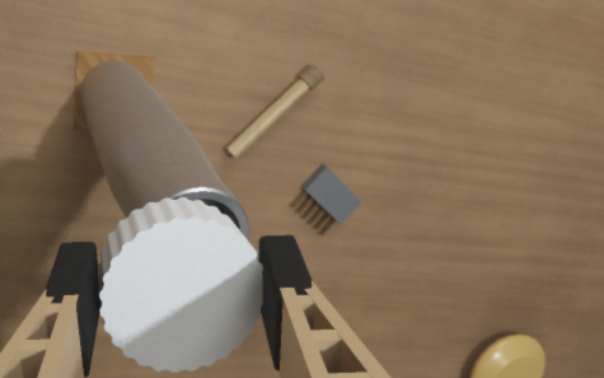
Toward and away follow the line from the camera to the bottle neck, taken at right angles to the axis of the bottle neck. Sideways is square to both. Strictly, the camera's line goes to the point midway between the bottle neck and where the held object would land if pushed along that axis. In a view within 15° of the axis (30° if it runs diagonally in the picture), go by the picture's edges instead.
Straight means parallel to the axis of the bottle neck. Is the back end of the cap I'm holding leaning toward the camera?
Yes.

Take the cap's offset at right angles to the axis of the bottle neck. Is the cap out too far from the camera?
No

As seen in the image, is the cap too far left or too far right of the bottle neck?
Too far left

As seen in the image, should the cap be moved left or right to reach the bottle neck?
Right

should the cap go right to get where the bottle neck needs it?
yes
